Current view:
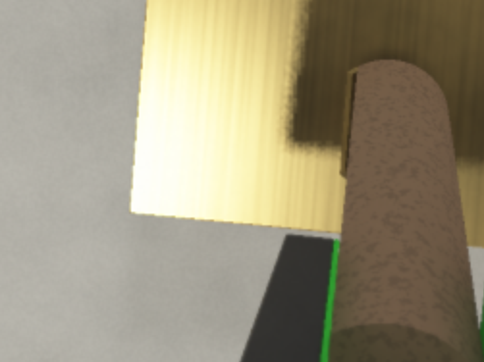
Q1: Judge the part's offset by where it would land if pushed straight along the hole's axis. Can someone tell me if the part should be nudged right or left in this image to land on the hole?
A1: It should be nudged left.

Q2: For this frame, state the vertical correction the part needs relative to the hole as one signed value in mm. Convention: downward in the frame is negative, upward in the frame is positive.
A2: -3.0 mm

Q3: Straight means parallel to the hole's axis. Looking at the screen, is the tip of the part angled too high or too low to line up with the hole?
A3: Too high

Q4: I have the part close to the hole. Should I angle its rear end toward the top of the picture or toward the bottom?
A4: Top
